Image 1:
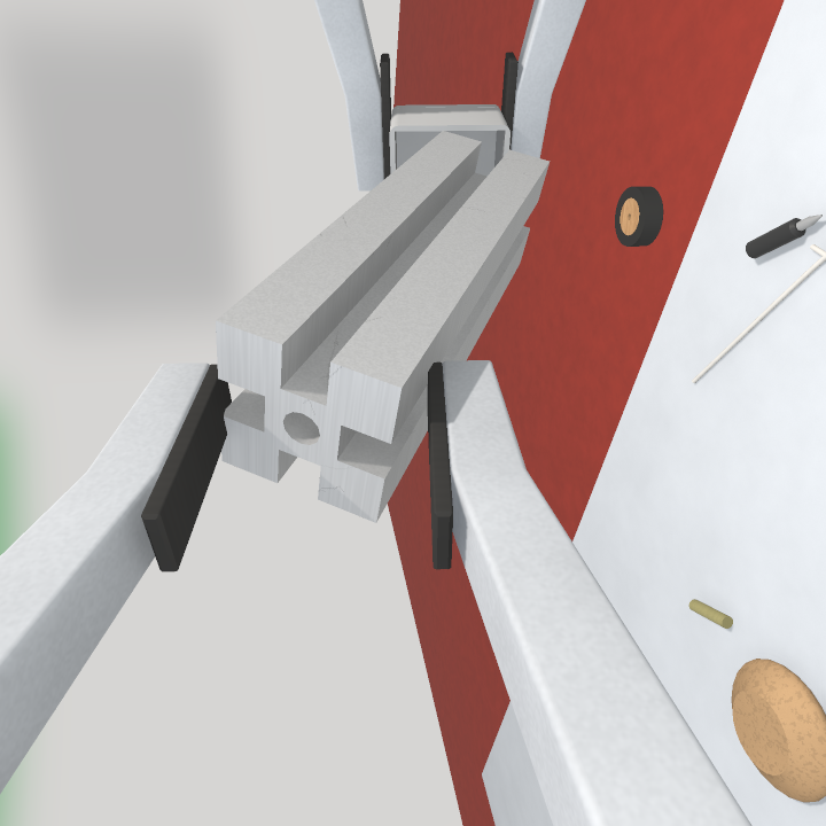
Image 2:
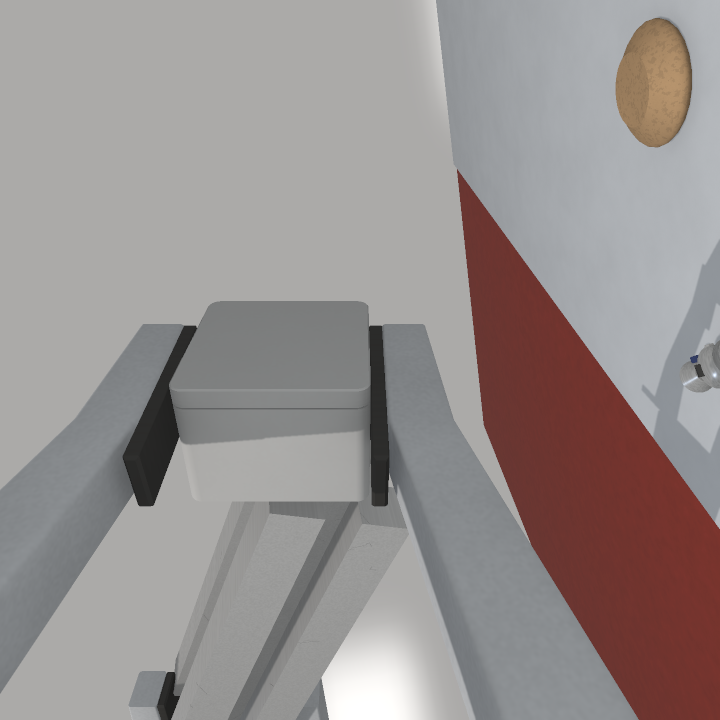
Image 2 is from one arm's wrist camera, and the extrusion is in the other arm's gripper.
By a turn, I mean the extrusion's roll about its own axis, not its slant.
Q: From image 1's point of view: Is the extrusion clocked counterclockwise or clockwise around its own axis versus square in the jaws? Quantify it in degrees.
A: 10.1° clockwise

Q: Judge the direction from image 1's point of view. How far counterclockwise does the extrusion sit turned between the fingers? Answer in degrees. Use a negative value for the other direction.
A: -10.1
